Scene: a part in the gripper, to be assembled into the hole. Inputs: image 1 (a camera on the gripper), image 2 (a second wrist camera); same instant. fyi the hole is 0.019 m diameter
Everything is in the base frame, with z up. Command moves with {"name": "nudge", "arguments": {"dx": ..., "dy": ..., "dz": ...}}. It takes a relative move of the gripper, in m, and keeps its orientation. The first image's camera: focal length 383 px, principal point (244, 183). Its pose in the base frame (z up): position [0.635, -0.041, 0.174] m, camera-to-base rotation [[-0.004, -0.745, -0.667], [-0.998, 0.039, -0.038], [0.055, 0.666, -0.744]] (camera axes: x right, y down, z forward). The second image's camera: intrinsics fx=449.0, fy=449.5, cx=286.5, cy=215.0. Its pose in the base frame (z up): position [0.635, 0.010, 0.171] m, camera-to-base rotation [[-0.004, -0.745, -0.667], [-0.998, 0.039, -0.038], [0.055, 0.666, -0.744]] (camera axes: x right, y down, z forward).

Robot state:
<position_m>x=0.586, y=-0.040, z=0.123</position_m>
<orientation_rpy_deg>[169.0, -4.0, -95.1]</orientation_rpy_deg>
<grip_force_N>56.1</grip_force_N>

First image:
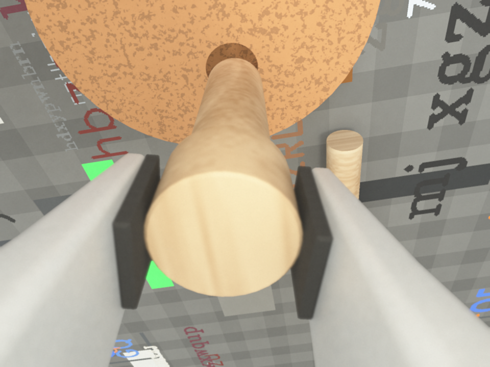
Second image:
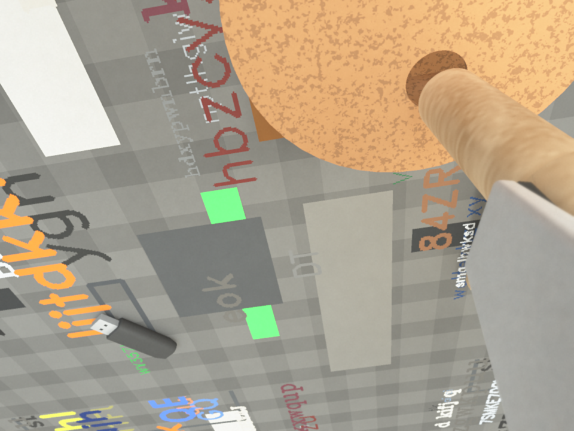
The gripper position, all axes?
x=0.586, y=-0.040, z=0.123
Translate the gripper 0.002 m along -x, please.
{"name": "nudge", "arguments": {"dx": -0.002, "dy": 0.000, "dz": 0.000}}
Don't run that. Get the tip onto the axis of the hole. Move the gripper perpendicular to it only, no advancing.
{"name": "nudge", "arguments": {"dx": 0.001, "dy": 0.001, "dz": 0.000}}
